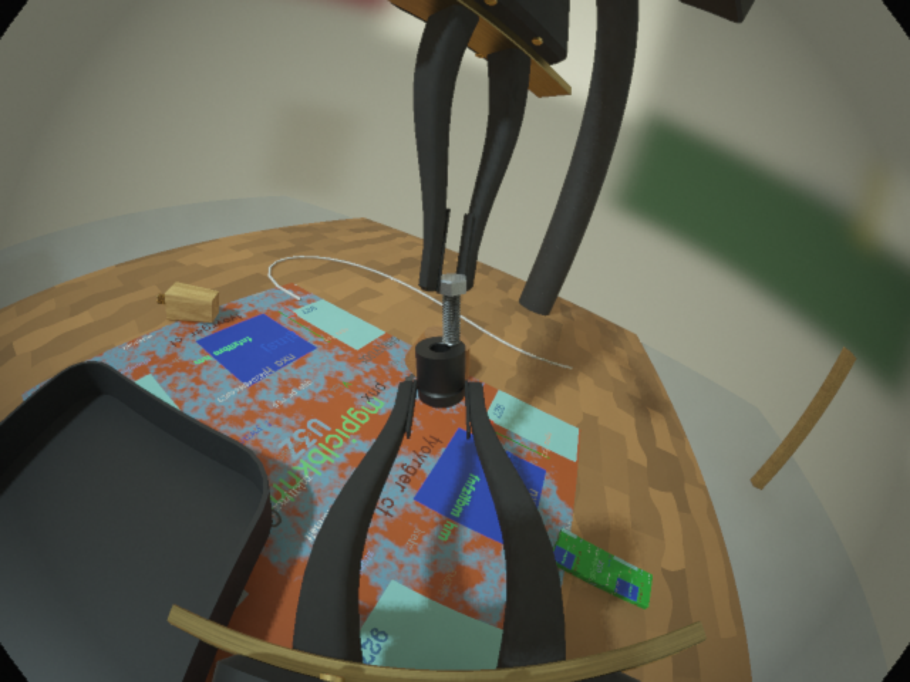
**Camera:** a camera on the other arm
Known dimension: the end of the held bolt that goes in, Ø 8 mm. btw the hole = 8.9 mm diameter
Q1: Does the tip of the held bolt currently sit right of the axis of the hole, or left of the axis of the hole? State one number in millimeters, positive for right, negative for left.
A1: 5.0

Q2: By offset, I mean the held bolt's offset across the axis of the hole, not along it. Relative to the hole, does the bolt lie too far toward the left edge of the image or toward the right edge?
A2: It lies too far toward the right edge.

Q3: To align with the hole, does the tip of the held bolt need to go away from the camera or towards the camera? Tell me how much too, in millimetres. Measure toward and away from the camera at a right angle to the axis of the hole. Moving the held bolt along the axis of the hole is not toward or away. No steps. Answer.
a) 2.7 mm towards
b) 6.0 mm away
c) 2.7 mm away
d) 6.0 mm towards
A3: a

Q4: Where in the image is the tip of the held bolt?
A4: (451, 341)

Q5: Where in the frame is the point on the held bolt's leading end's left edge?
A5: (442, 341)

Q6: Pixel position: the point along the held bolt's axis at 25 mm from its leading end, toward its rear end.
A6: (451, 287)

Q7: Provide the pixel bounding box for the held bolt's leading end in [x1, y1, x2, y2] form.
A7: [442, 337, 460, 345]

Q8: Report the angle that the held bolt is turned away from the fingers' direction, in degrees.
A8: 12°

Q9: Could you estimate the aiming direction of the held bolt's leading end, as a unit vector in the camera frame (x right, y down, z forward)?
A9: [0.00, 0.90, 0.44]

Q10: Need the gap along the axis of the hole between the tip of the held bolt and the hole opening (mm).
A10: 1.4 mm

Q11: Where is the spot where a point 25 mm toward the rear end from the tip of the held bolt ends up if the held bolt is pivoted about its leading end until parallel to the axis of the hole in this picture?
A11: (451, 287)

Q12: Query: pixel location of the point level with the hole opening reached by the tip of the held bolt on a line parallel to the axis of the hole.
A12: (451, 344)
